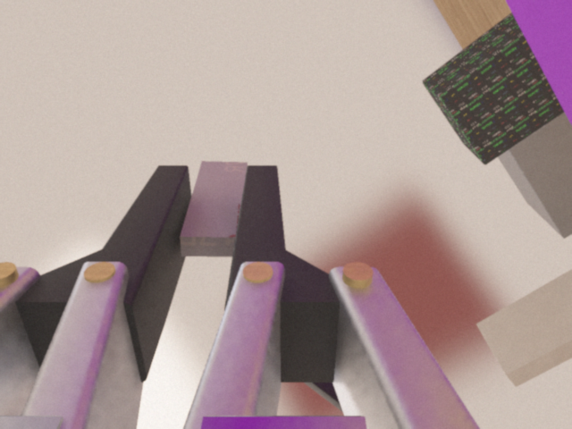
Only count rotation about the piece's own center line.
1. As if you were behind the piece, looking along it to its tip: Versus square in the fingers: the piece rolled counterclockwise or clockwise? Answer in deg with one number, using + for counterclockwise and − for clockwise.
-3

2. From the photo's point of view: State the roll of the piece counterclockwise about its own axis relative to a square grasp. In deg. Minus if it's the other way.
-3

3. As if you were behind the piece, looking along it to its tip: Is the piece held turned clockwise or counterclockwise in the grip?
clockwise
